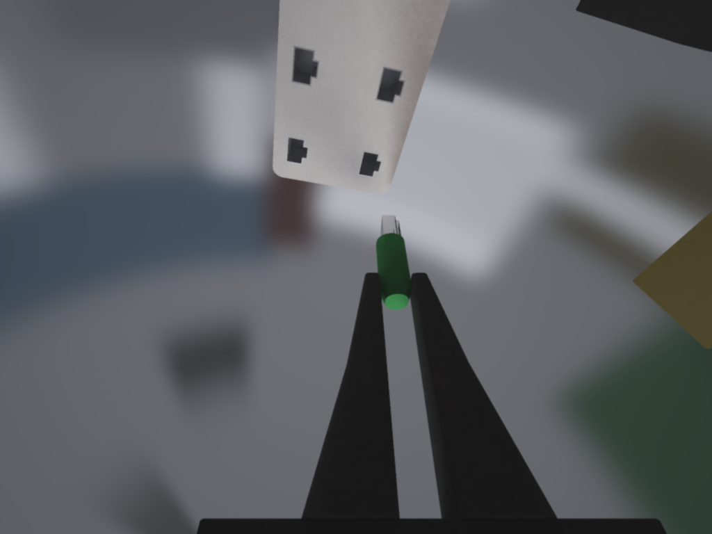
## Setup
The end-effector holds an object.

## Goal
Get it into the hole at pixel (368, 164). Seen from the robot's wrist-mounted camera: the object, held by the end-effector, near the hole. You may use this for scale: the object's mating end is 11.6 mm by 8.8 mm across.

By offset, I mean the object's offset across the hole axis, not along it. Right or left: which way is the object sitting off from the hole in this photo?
right

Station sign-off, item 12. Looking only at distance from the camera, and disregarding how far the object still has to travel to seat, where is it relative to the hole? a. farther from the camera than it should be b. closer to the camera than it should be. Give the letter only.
a

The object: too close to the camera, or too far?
Too far

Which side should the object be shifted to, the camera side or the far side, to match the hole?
The camera side, 25.4 mm.

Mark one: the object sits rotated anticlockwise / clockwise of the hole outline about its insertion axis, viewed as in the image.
anticlockwise

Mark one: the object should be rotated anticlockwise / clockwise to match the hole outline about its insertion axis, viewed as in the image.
clockwise

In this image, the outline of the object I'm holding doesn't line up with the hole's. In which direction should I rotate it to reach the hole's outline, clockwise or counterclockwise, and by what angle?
Clockwise, 12°.
